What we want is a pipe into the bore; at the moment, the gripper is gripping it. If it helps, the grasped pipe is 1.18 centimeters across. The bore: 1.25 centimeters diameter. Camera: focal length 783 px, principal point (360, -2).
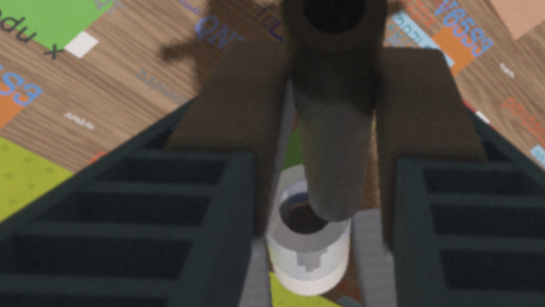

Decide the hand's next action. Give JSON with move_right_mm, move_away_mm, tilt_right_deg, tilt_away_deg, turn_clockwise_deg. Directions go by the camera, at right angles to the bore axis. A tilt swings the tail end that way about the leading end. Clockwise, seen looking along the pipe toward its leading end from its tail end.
{"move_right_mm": -6.5, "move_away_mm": 0.4, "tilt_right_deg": 1, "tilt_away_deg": 7, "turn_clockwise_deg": 0}

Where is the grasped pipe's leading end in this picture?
(335, 194)

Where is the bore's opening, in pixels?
(306, 207)

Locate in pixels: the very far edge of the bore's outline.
(306, 180)

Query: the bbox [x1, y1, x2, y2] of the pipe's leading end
[308, 167, 363, 222]

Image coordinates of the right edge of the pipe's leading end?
(363, 193)

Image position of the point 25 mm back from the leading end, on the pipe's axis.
(335, 165)

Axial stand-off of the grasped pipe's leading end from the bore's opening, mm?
8.8 mm

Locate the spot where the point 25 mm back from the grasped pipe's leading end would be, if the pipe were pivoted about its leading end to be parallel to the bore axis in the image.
(336, 149)

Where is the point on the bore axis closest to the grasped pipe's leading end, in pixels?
(305, 193)

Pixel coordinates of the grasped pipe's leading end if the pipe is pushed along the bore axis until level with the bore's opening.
(335, 208)
